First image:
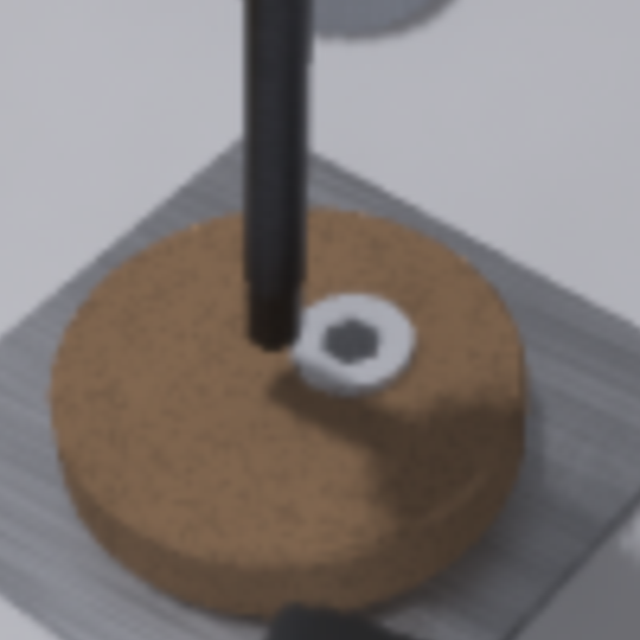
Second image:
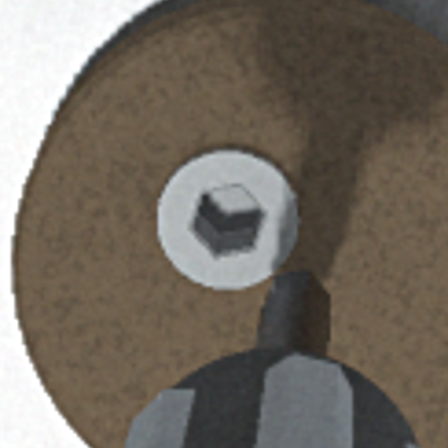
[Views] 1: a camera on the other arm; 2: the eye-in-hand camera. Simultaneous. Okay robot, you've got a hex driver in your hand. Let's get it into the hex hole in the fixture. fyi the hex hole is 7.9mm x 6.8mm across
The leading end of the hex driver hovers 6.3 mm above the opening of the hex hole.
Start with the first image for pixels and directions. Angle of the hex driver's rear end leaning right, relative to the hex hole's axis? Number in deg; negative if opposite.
4.0
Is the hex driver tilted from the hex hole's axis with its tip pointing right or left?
Left
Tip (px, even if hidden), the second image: [296, 299]
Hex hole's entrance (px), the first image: [351, 339]
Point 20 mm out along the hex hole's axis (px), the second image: [222, 272]
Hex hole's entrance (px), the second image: [227, 220]
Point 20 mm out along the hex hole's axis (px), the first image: [345, 223]
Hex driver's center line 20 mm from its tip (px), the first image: [275, 214]
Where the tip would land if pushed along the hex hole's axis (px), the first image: [277, 368]
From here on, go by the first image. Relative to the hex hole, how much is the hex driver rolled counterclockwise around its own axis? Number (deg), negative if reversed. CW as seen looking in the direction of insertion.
-2.3
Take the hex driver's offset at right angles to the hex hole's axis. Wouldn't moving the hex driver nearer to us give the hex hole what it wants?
No
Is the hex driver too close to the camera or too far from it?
Too close
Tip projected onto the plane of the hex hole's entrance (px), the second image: [296, 282]
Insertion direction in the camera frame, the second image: [0.00, -0.24, 0.97]
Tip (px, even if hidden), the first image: [274, 333]
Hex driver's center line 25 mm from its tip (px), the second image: [290, 358]
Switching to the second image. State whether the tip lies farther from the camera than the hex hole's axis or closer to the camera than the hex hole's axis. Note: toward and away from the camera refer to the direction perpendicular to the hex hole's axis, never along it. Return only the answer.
Farther
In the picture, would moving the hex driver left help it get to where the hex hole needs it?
Yes
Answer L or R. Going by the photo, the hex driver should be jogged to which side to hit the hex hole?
L
